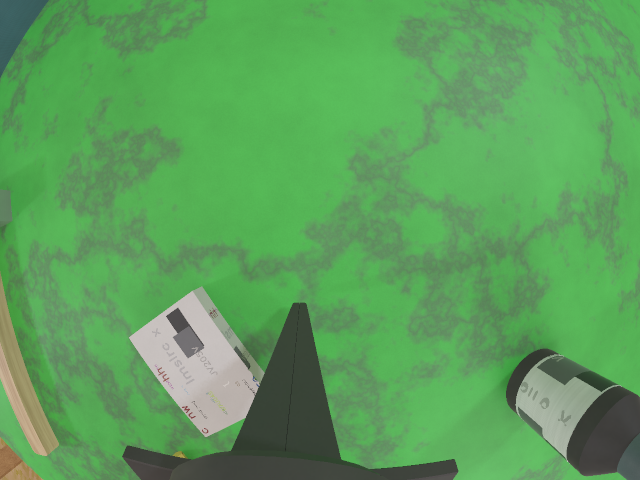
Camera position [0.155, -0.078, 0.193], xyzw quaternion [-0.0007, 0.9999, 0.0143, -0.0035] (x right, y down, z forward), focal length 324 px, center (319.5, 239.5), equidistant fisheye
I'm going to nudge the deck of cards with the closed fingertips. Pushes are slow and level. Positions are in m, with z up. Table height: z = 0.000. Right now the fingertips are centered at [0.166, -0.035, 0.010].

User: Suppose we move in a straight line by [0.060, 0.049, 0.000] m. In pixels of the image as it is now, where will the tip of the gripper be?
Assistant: [206, 376]

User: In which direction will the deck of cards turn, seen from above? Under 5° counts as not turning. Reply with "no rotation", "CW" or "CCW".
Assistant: CW

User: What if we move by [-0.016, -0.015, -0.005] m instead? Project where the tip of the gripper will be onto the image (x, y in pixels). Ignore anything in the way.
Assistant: [327, 277]
